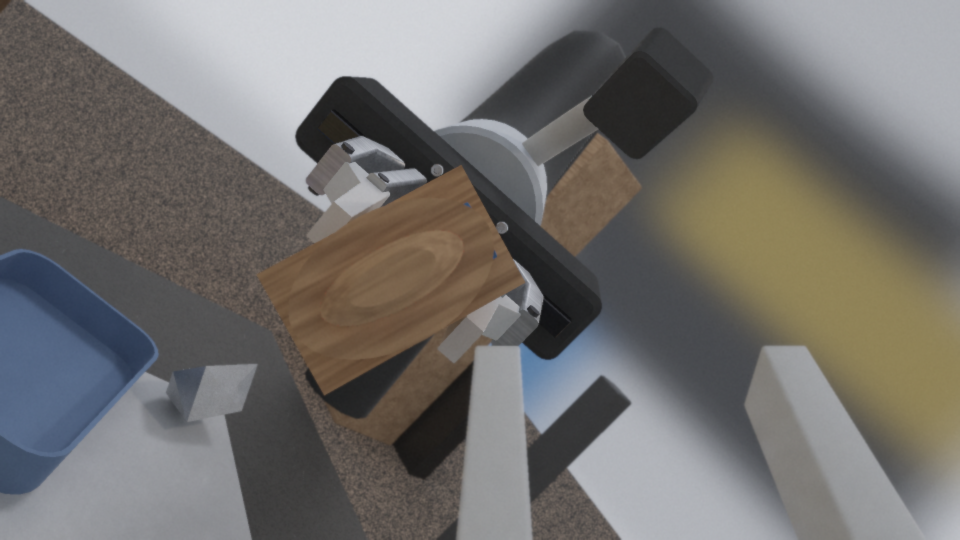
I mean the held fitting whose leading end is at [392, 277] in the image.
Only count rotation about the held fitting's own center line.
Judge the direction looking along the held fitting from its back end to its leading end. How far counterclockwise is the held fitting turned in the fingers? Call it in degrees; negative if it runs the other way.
20
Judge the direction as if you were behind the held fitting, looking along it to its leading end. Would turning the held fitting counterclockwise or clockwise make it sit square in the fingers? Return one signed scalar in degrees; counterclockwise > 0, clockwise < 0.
-20
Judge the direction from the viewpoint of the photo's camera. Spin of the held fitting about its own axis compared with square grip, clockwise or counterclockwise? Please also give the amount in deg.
20 degrees clockwise
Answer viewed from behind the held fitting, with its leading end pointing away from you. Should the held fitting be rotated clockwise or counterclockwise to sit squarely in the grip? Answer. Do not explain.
Clockwise
